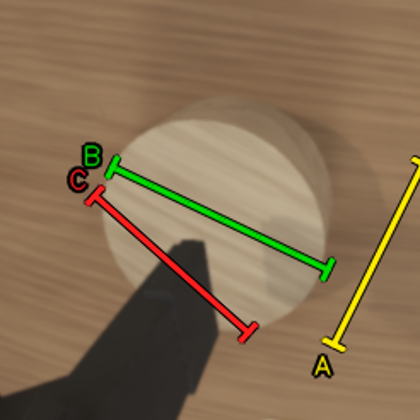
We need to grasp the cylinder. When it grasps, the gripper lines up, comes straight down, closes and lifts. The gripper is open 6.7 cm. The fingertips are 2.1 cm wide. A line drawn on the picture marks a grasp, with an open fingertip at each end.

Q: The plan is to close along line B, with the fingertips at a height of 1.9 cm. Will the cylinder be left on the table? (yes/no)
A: no
